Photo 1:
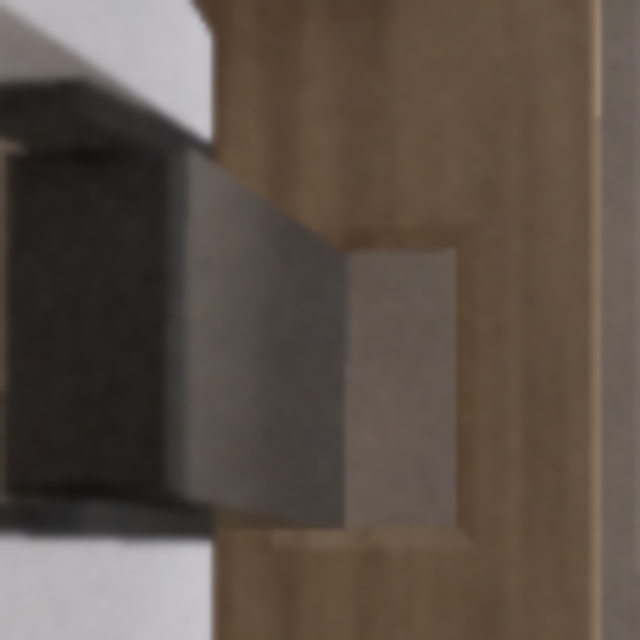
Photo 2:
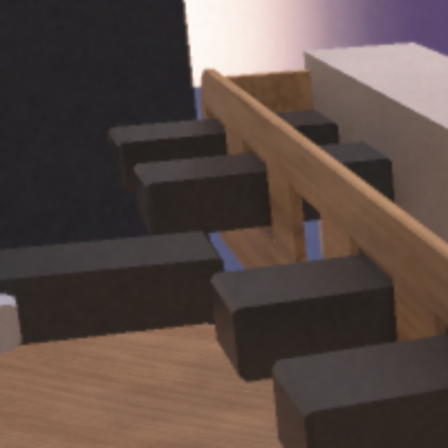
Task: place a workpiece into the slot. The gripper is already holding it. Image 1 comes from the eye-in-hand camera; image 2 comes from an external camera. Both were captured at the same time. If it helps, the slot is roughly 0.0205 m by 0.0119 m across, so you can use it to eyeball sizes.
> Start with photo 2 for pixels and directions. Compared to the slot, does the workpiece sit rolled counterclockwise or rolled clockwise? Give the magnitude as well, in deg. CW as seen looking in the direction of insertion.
0°

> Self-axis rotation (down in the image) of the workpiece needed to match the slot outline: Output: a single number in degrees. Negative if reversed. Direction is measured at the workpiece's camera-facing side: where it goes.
0

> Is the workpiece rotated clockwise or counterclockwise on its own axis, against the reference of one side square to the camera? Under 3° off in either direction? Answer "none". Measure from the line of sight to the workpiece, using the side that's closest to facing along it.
clockwise

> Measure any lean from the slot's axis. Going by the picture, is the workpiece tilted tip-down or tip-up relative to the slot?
tip-down
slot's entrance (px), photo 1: (374, 387)
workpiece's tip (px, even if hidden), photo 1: (274, 394)
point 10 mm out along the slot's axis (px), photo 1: (343, 378)
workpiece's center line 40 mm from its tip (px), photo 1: (112, 331)
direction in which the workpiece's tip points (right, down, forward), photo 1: [0.25, 0.03, 0.97]
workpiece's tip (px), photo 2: (217, 274)
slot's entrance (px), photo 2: (307, 238)
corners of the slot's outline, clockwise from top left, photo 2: (291, 191), (318, 216), (324, 288), (297, 258)
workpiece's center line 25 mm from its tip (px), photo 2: (50, 292)
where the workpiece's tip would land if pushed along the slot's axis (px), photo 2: (311, 262)
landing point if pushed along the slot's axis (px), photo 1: (324, 407)

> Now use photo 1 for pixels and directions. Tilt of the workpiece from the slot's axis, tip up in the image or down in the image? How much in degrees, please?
down, 1°

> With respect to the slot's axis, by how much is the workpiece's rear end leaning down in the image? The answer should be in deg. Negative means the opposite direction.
-1
